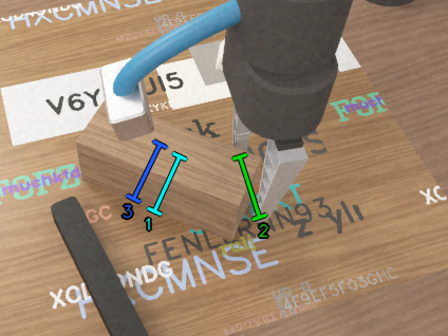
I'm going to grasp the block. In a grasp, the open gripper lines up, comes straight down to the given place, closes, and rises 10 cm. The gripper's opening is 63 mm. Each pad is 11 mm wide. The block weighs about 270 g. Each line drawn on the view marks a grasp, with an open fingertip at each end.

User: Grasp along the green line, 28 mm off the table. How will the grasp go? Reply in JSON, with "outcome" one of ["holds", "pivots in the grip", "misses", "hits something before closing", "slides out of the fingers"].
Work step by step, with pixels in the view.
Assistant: Open fingertips: [239, 156] and [259, 217]
Way in: clear.
The fingers overlap it by 31 mm from their tips.
They meet a corner or a slope.
That's too steep for friction to hold.
Answer: {"outcome": "slides out of the fingers"}
